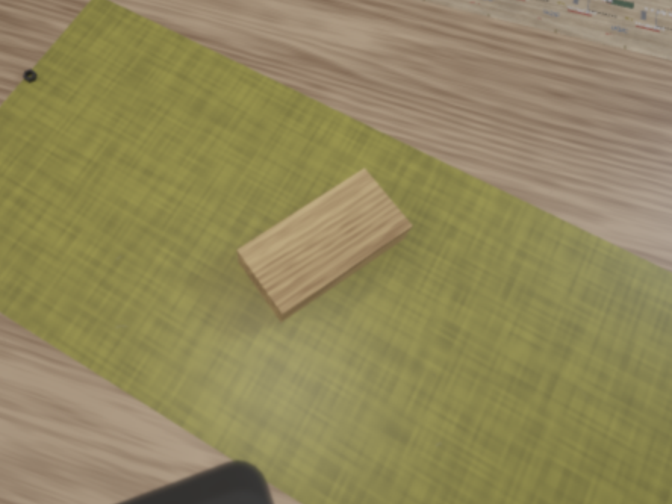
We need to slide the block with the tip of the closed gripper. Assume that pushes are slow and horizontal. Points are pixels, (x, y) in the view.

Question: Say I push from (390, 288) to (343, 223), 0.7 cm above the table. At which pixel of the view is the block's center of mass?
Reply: (323, 244)

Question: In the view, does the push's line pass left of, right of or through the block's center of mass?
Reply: Right of it

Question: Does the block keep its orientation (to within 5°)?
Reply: No
